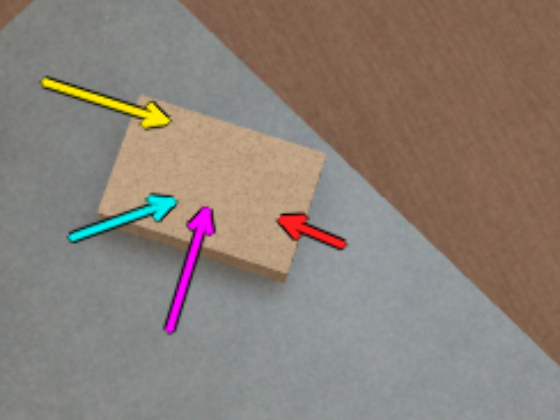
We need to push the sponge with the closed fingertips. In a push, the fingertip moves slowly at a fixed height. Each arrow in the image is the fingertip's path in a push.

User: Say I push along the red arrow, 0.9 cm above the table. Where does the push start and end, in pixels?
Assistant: From (341, 244) to (282, 219)

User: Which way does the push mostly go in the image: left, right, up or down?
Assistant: left

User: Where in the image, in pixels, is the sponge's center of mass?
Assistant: (212, 189)

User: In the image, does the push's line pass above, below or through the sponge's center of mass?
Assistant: Through it

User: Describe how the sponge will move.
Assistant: It slides along with almost no turn.
